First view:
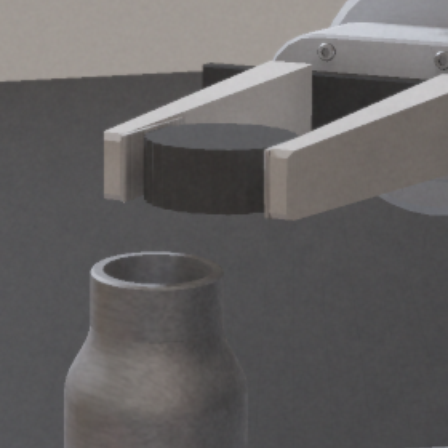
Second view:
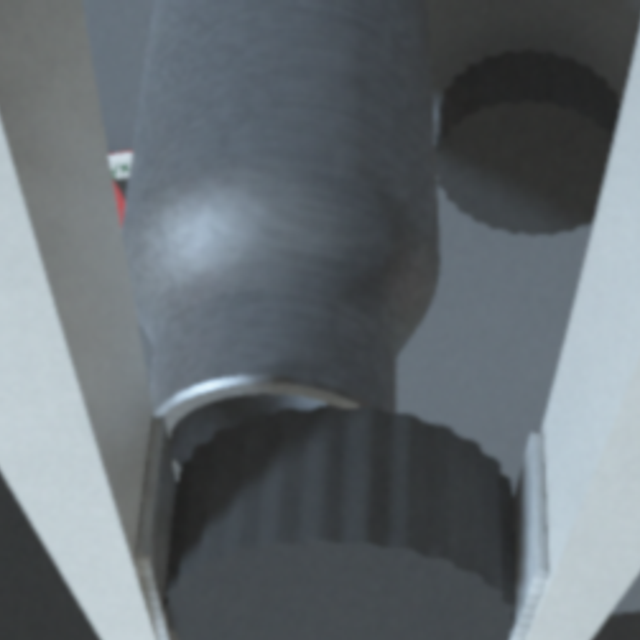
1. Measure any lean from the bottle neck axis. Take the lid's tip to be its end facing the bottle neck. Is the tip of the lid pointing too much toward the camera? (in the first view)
Yes

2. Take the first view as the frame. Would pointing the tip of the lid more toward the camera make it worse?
Yes

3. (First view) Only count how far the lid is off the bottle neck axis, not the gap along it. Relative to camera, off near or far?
Far

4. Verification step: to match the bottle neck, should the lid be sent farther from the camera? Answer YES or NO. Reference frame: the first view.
NO

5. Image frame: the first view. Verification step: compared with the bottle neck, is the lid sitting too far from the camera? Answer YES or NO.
YES

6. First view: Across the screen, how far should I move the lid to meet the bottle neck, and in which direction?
14.4 mm to the left
